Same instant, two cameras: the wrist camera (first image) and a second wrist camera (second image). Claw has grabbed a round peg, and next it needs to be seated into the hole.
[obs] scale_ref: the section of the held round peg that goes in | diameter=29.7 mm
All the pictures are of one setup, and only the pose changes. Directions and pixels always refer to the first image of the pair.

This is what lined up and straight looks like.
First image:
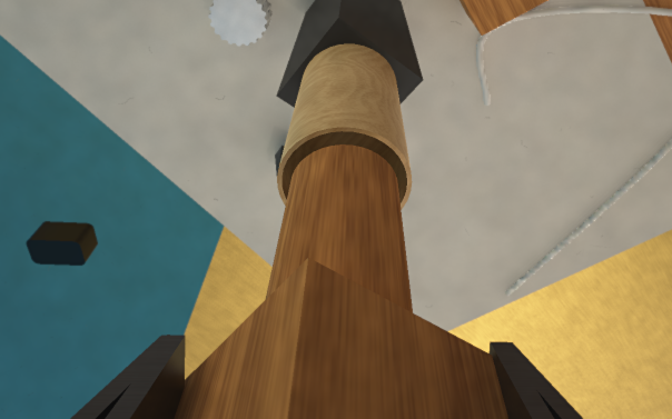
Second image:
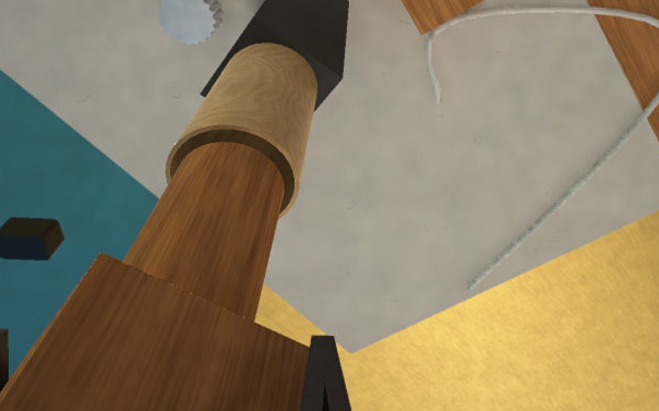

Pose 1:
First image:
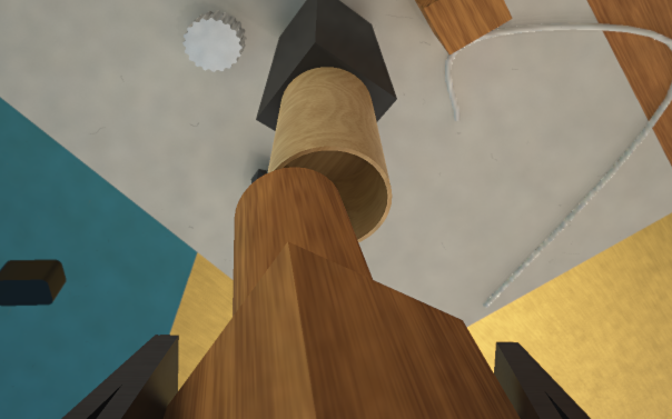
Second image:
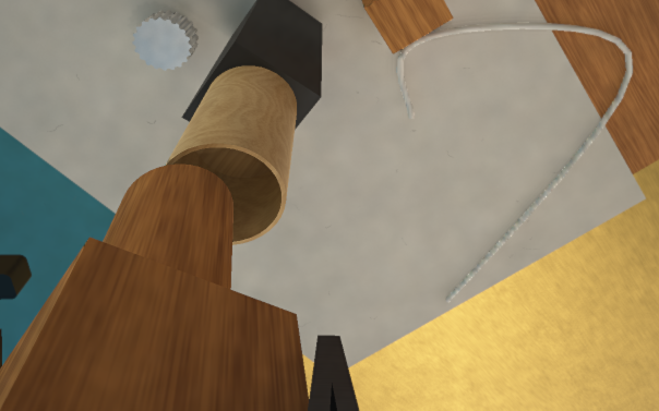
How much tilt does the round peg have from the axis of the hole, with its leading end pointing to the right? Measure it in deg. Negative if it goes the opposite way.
-9.4

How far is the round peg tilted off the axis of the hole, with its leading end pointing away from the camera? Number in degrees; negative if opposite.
7.0

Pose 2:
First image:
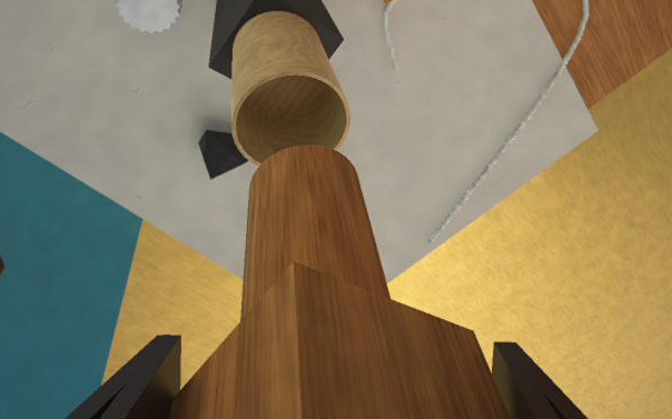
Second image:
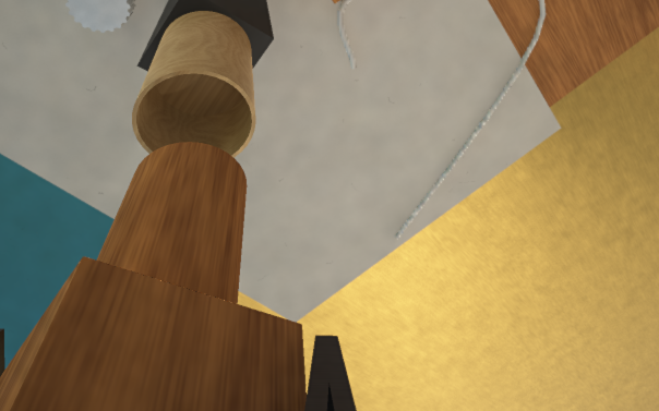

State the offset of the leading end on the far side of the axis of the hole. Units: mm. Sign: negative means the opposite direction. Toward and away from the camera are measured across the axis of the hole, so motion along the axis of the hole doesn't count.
5

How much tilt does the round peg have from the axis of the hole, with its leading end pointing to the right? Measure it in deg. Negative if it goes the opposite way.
3.8

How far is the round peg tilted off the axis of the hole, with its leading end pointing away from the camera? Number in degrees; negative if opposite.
0.6

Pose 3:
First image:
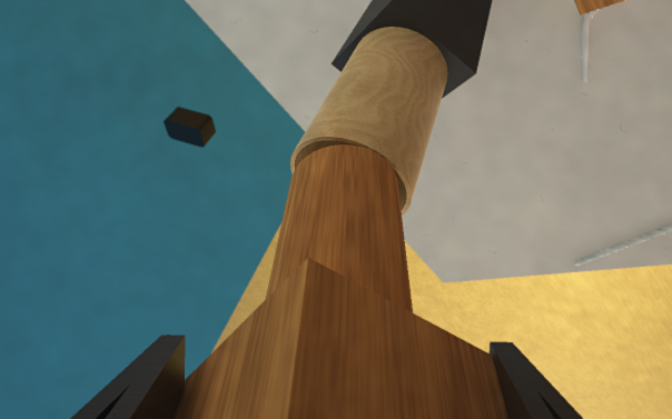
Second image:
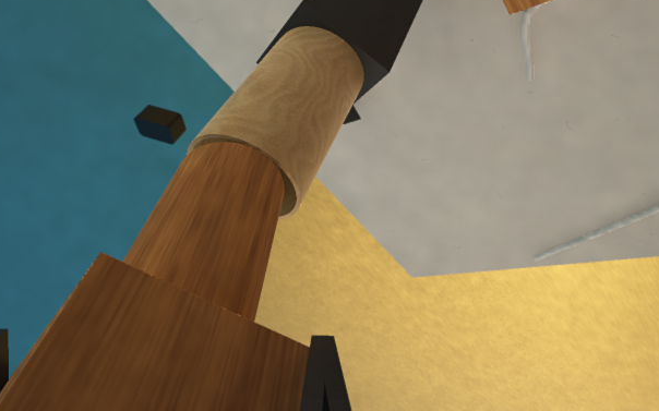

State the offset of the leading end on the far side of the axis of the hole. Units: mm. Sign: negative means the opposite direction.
-6

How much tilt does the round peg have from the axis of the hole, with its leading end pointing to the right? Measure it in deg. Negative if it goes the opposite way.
-13.8

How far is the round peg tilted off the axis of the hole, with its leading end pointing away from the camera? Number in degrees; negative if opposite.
17.7

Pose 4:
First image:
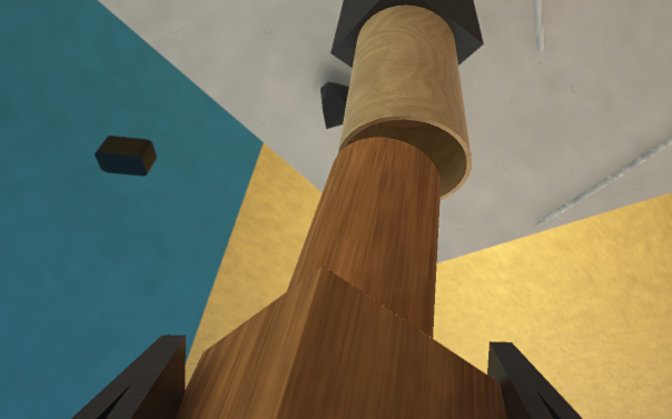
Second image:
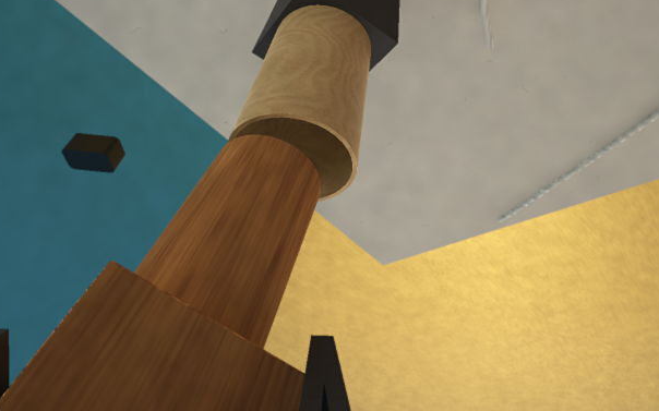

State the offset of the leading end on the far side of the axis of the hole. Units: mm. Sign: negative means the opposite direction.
-1

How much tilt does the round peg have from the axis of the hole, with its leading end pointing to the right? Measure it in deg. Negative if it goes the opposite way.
5.6

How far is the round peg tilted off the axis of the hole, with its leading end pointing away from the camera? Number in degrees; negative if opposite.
7.4
